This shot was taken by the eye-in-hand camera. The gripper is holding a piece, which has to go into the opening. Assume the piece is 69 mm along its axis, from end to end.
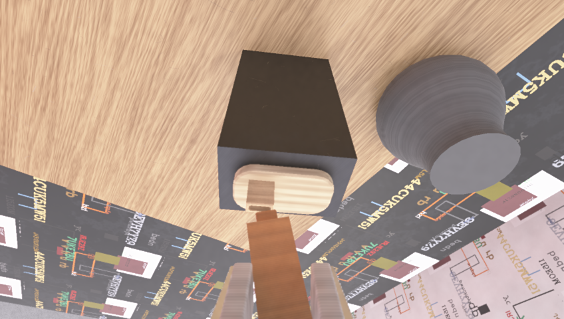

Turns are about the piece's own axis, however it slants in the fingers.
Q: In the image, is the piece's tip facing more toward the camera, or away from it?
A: away
